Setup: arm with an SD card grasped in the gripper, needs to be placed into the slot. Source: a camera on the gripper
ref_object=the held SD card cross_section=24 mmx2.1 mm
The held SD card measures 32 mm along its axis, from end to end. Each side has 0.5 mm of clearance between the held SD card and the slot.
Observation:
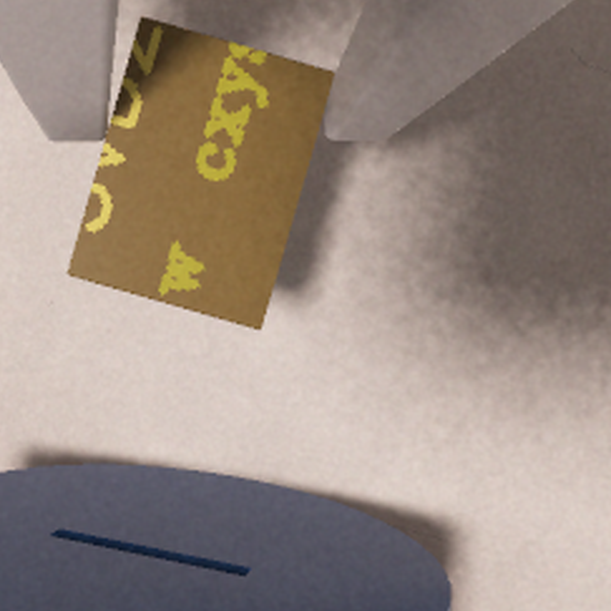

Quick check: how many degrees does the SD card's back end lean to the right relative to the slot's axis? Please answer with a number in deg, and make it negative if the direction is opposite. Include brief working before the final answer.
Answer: Leading end at (162, 302)
30 mm back along its center line: (232, 61)
If it were straight, that would be at (178, 49)
The difference has a component of 54.7 px to the right
At about 8.5 px/mm, that's 54.7 / 8.5 = 6.4 mm
Its back end leans asin(6.4 / 30) = 12° that way, so its leading end points to the left
Final answer: 12
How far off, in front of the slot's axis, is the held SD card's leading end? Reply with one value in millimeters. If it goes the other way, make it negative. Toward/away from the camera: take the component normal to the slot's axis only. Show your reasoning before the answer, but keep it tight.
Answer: Leading end at (162, 302), slot at (147, 551)
Gap along the axis ≈ 30.5 mm
Pushed straight in, it lands at (147, 551)
Its miss has a component of 0.0 px away from the viewer
Scale that way ≈ 2.9 px/mm
Offset = 0.0 / 2.9 = 0.0 mm
Final answer: 0.0
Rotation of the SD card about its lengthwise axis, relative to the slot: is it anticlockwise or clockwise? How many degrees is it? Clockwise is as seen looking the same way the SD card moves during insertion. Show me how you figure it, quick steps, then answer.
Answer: Across its leading end, its midline runs from (66, 274) to (259, 330)
Matched to the slot, that would run from (73, 276) to (259, 331)
So it's rolled about 24° anticlockwise
Final answer: 24° anticlockwise
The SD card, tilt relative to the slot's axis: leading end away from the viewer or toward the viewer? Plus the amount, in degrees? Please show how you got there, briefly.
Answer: If it were straight, the SD card would be seen about 84° from end-on
It's seen about 89° from end-on
Its back end leans 89 - 84 = 5° away from the viewer, so its leading end points toward the viewer
Final answer: 5° toward
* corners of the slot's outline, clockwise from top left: (49, 535), (59, 528), (252, 567), (245, 576)
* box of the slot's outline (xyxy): [49, 528, 252, 576]
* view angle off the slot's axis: 70°
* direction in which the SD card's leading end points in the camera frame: [-0.28, 0.96, 0.00]
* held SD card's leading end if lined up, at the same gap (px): (163, 302)
